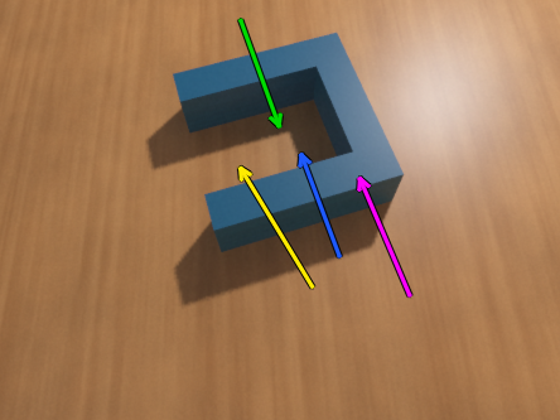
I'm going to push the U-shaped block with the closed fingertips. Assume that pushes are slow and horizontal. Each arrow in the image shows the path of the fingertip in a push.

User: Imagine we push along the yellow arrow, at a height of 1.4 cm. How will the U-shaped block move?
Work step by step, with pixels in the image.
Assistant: The push goes from [312, 286] to [240, 168].
In the image, it goes mostly up.
The center of mass is at [296, 132].
The push's line passes left of the center of mass.
Pushing up, left of the center of mass, turns it clockwise.
Answer: It slides, and turns clockwise by about 35° (seen from above).
